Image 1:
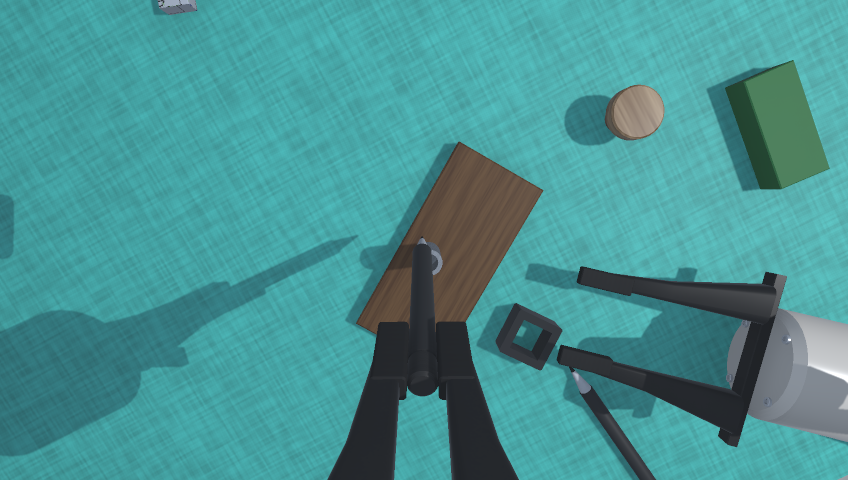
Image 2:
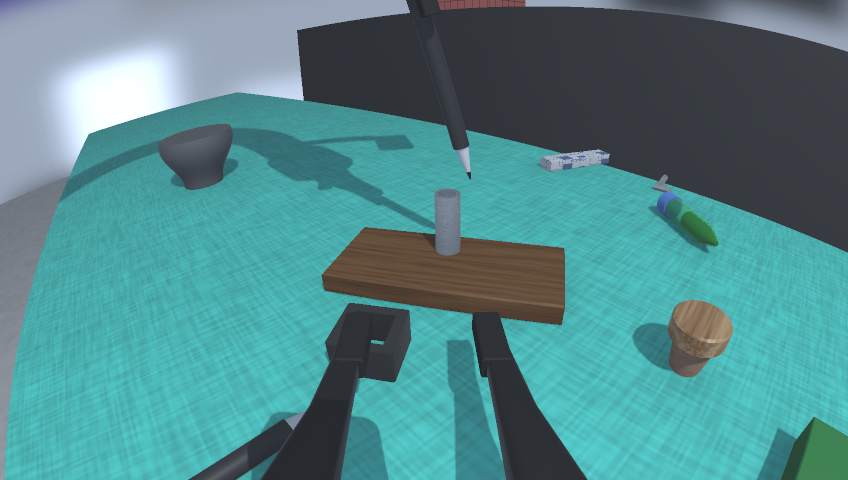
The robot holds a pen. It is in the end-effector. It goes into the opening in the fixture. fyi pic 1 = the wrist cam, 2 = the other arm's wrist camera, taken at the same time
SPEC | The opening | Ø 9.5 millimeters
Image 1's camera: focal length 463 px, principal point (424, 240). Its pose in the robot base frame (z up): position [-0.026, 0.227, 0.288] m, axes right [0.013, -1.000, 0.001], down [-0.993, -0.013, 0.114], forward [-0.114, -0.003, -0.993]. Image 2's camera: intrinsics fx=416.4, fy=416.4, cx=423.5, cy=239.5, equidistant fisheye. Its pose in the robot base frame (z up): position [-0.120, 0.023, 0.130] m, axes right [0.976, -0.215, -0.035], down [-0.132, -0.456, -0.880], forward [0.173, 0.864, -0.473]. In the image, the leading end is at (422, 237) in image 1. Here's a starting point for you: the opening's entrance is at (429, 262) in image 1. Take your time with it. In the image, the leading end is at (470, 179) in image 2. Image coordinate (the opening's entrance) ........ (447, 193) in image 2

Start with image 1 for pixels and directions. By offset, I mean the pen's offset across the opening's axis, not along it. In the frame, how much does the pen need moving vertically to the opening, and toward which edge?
14.3 mm, toward the bottom edge
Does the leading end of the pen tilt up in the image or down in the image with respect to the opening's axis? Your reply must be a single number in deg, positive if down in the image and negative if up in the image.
-15
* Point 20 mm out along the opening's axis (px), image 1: (429, 269)
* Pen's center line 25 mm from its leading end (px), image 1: (422, 256)
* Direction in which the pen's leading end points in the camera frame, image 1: [-0.01, -0.37, 0.93]
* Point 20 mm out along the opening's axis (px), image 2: (446, 157)
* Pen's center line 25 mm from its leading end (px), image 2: (458, 137)
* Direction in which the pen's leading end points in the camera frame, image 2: [0.29, 0.81, 0.51]
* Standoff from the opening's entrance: 5.2 mm
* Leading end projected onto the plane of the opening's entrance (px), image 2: (470, 188)
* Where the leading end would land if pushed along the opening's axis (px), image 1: (422, 235)
